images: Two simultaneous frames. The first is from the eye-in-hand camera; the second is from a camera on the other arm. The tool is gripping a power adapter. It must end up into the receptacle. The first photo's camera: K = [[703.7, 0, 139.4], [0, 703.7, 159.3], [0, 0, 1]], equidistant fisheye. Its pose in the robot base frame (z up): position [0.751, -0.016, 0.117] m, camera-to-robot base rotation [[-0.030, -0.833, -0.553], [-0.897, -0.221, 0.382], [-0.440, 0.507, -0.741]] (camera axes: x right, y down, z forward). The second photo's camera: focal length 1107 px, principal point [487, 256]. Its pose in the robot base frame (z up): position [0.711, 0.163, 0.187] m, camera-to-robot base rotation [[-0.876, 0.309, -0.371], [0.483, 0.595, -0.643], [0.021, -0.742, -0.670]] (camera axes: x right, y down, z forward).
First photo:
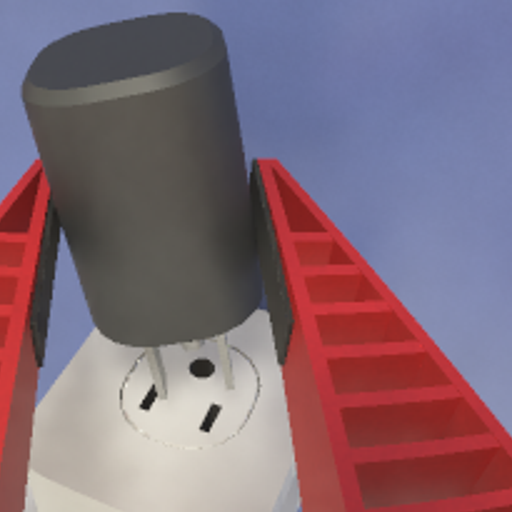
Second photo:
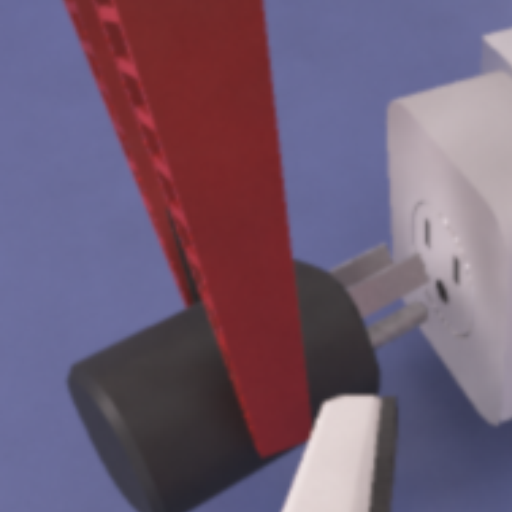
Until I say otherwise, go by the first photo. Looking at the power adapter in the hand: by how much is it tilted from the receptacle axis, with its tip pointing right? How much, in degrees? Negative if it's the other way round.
+10.6
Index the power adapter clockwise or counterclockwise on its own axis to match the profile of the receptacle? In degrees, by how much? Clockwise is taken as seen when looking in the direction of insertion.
Clockwise, 26.1°
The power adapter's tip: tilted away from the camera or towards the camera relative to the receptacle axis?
Towards
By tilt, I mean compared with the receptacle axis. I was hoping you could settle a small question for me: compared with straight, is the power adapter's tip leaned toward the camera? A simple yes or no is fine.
Yes
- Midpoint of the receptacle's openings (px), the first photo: [190, 388]
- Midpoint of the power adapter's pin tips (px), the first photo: [194, 365]
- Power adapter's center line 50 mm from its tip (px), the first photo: [142, 140]
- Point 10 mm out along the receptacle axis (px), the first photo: [191, 356]
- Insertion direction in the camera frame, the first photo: [0.03, 0.83, 0.55]
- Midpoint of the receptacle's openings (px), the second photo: [441, 270]
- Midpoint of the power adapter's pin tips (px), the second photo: [414, 284]
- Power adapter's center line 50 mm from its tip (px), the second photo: [190, 405]
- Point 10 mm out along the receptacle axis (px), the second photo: [396, 286]
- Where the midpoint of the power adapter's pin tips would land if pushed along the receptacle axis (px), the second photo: [441, 274]
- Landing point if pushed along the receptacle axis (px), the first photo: [194, 384]
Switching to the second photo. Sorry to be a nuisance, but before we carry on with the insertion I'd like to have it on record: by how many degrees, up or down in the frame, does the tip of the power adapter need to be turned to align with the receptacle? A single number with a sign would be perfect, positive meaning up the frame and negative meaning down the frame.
-8.2°
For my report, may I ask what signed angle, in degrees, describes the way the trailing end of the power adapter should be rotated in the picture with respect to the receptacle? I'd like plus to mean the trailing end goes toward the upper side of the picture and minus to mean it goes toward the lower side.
+8.2°
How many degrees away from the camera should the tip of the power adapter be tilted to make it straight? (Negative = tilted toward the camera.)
-7.9°
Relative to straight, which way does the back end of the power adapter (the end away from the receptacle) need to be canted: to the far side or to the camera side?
Far side
